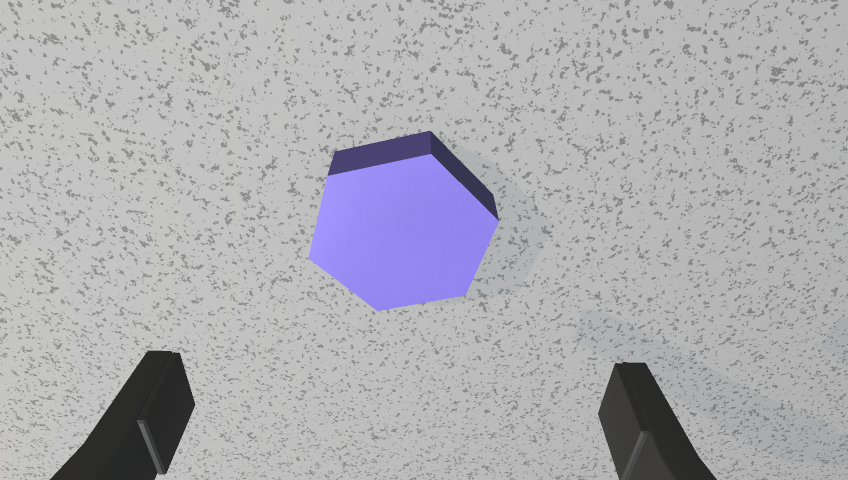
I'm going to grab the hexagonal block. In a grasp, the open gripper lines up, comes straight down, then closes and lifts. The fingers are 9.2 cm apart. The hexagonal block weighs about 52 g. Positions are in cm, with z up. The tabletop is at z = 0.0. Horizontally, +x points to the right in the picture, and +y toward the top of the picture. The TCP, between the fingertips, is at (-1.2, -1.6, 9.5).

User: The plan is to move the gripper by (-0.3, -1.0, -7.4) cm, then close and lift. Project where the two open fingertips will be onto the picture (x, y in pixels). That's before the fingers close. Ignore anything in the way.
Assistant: (263, 231) and (530, 239)

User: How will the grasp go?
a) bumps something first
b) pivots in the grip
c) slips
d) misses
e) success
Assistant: d

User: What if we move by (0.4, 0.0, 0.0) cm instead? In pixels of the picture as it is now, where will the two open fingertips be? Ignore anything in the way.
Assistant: (206, 378) and (622, 388)

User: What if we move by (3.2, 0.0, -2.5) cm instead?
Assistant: (348, 303) and (702, 313)

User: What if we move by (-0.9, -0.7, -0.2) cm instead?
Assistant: (161, 393) and (559, 402)

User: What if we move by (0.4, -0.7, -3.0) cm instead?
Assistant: (250, 310) and (586, 319)

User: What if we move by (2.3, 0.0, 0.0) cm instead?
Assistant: (295, 378) and (709, 388)

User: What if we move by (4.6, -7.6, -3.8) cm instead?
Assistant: (407, 441) and (663, 446)

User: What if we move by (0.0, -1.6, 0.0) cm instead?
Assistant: (205, 426) and (592, 434)
